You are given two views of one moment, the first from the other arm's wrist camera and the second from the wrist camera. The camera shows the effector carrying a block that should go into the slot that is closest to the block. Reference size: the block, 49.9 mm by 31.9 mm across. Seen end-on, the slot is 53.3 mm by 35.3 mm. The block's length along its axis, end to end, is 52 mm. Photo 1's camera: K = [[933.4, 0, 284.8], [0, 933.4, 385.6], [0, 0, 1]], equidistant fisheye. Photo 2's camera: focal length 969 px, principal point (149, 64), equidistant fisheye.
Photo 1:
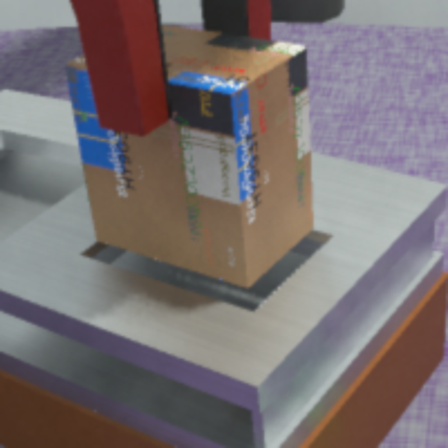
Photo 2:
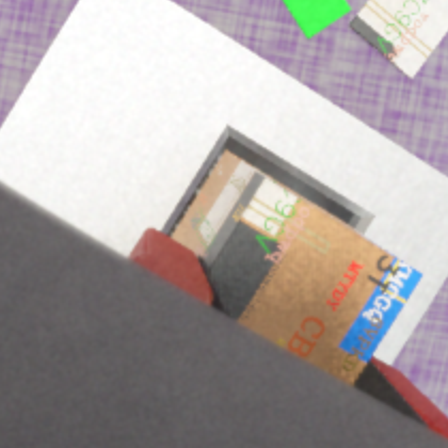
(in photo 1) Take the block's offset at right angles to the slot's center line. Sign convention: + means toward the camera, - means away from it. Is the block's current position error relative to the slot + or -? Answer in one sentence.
The error is -.
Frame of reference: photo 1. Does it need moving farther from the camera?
No.
